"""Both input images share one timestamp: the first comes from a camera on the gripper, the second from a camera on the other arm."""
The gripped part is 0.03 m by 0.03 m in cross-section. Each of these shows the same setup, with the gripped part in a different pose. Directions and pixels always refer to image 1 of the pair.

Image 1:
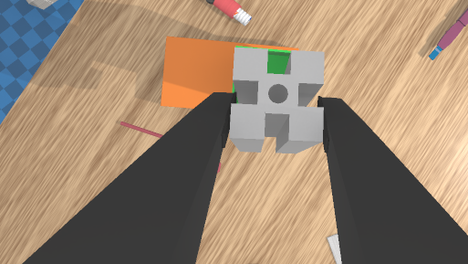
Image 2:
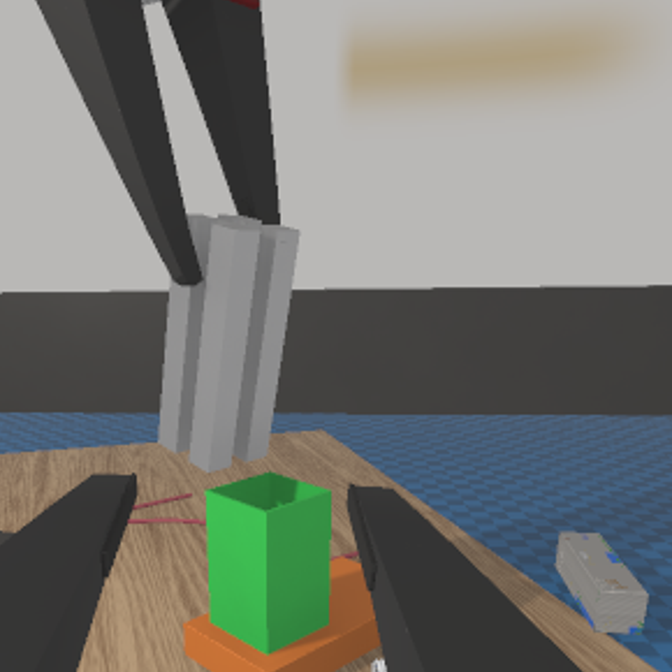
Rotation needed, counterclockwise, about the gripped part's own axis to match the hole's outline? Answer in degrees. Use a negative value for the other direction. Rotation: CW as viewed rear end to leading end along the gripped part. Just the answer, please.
-2

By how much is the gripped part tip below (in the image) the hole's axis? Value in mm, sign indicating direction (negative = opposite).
26

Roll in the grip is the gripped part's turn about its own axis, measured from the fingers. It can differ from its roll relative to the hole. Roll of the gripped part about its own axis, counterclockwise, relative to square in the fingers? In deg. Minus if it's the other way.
1

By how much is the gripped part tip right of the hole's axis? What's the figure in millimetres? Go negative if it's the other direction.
3

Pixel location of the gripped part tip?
(269, 124)

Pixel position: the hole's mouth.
(262, 77)

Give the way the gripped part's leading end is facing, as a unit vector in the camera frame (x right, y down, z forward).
[-0.06, 0.20, 0.98]

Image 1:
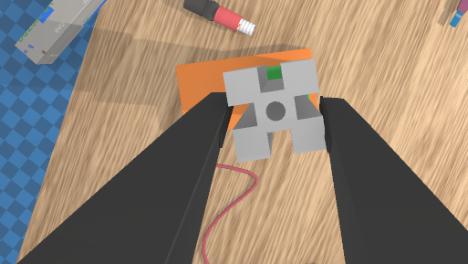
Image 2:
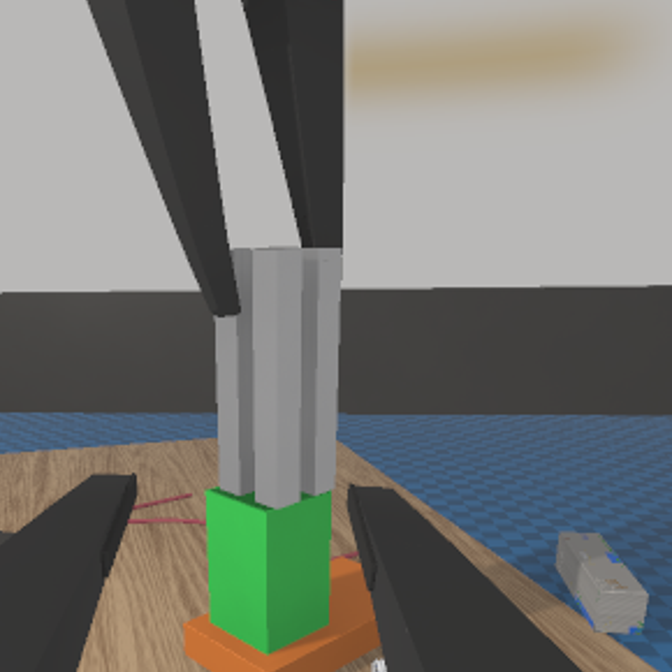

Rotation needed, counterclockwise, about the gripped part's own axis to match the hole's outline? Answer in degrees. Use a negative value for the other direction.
-1

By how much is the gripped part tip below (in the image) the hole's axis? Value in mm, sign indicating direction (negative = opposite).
-4

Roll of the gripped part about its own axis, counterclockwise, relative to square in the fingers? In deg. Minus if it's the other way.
11

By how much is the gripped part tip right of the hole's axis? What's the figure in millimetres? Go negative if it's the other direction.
-1

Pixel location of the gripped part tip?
(277, 91)

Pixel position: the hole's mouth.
(279, 98)

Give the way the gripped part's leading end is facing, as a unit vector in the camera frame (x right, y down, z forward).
[0.00, -0.09, 1.00]

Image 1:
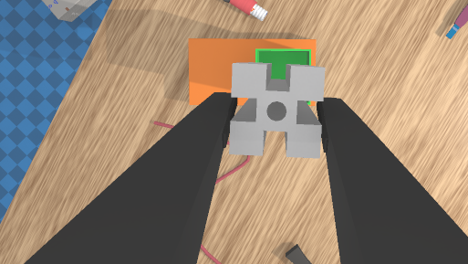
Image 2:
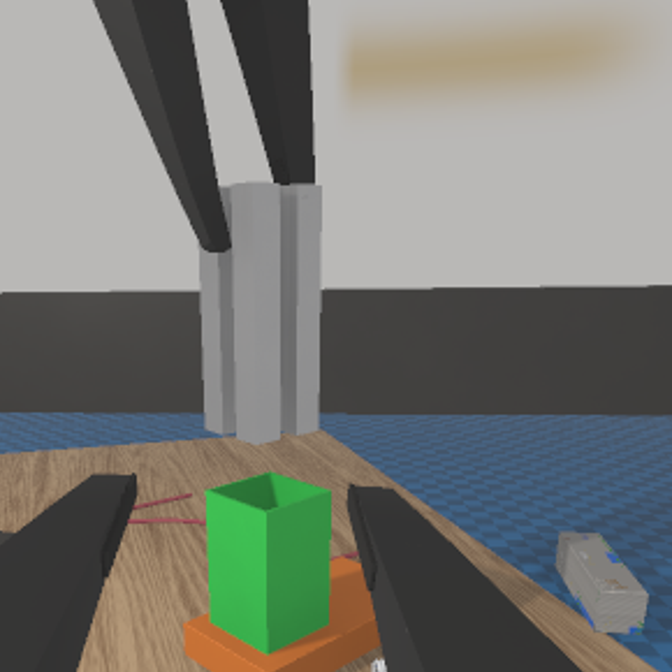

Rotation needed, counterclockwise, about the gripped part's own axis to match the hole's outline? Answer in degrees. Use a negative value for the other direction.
2

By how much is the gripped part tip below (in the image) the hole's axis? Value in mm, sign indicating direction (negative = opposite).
7

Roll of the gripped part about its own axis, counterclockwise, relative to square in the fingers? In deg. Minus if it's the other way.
0

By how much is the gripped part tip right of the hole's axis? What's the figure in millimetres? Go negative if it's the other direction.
-3

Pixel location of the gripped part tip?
(277, 91)

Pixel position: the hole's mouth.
(283, 76)

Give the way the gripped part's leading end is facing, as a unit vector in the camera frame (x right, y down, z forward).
[0.00, -0.09, 1.00]

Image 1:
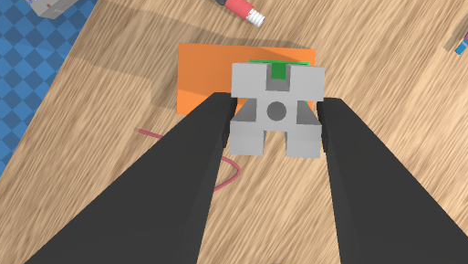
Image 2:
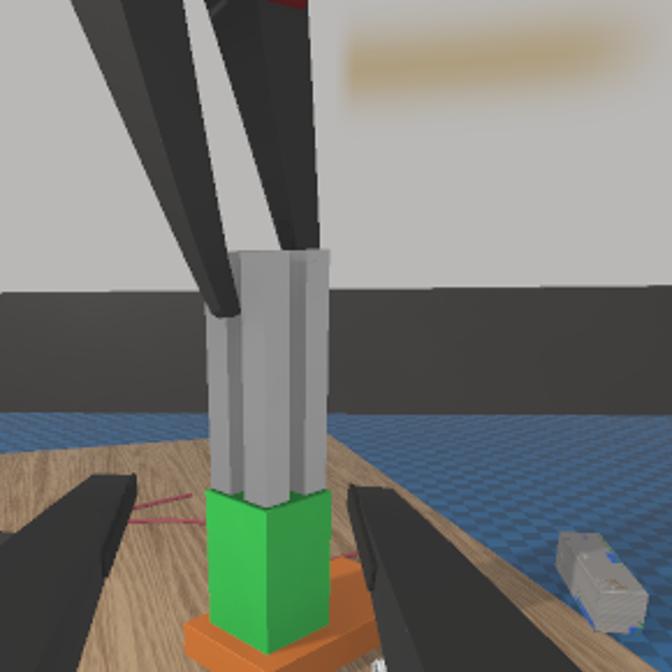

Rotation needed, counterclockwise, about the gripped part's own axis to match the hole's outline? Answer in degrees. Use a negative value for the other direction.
0

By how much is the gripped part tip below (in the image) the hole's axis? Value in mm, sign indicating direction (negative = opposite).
0

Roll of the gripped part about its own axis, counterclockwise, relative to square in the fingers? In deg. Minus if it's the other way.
0

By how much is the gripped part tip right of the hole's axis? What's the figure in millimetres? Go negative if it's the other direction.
0

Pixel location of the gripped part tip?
(277, 91)

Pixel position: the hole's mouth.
(277, 91)

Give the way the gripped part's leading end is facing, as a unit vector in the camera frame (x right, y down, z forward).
[0.00, -0.09, 1.00]

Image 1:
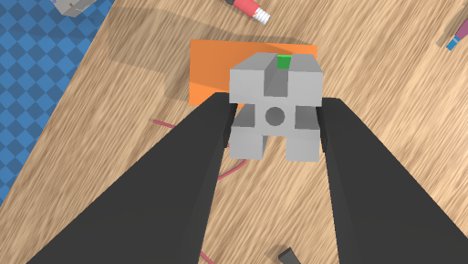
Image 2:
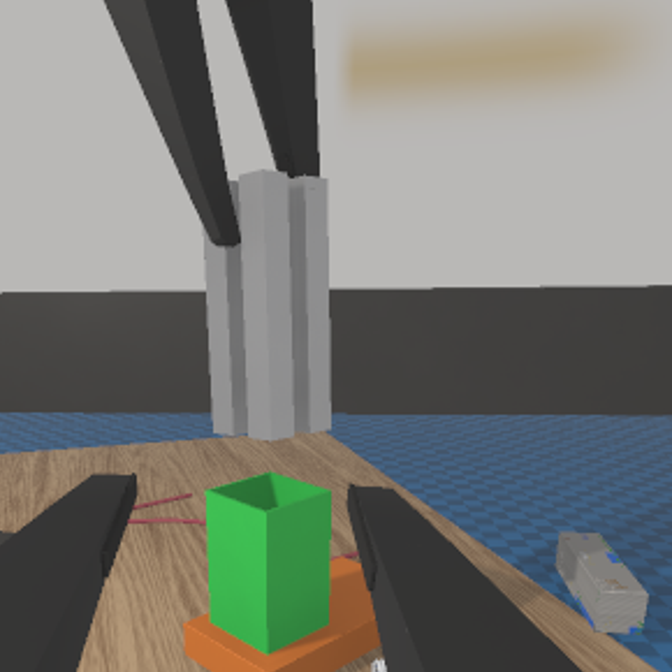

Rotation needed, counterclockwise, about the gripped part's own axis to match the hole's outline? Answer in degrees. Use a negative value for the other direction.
-1

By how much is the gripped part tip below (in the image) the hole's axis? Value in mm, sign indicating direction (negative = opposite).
-2

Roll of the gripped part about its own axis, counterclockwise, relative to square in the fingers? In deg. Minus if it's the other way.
1

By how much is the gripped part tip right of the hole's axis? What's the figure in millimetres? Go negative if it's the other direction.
0

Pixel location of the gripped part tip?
(284, 81)

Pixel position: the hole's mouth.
(283, 82)

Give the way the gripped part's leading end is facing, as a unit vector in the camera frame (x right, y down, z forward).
[0.04, -0.17, 0.98]

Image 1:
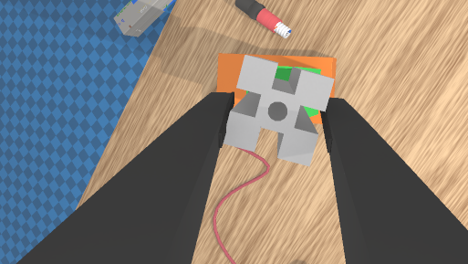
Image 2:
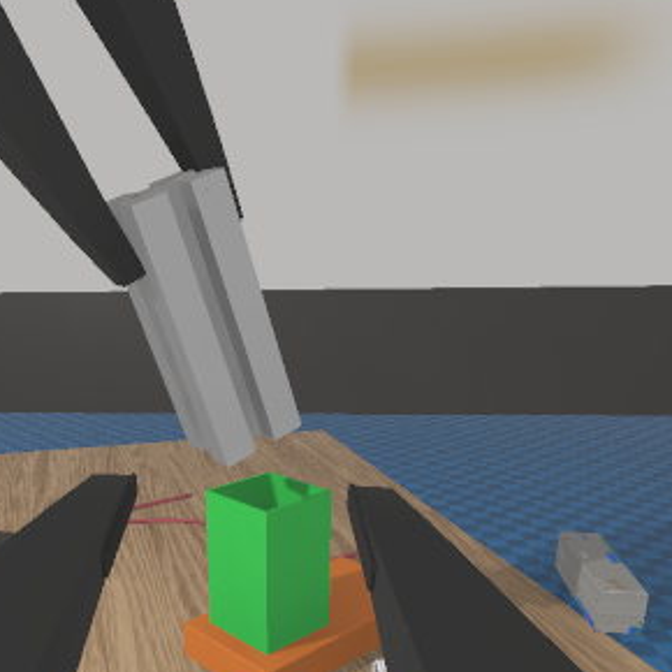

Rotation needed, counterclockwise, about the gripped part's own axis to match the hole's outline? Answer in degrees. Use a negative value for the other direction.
12

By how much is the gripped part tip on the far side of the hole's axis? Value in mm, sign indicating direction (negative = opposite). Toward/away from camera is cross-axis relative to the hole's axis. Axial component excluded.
-14

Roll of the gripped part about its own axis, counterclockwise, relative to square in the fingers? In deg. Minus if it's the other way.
-12

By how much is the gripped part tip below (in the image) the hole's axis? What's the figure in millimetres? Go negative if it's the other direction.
0

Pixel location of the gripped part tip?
(278, 91)

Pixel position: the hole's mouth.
(270, 92)

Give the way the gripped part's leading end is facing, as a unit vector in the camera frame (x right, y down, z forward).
[0.00, -0.09, 1.00]
